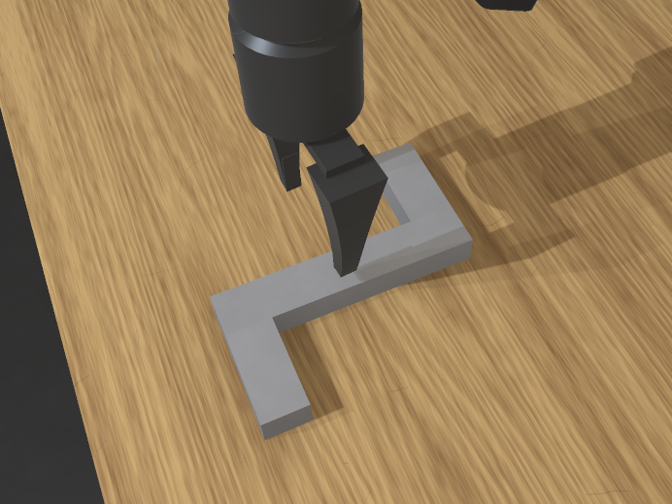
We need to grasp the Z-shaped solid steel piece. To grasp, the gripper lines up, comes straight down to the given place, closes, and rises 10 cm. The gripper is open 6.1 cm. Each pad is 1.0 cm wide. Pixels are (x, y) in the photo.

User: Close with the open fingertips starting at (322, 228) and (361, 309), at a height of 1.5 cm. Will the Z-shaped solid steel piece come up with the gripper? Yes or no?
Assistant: Yes
